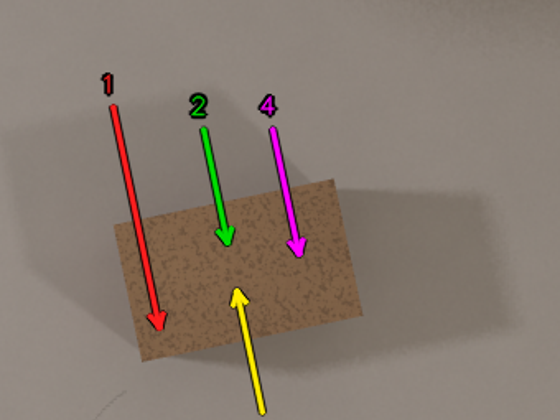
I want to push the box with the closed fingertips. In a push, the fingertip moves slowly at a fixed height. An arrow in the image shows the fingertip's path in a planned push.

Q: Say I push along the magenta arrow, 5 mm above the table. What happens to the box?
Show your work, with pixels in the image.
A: The push goes from (272, 129) to (299, 254).
In the image, it goes mostly down.
The center of mass is at (234, 270).
The push's line passes right of the center of mass.
Pushing down, right of the center of mass, turns it clockwise.
Answer: It slides, and turns clockwise by about 35° (seen from above).
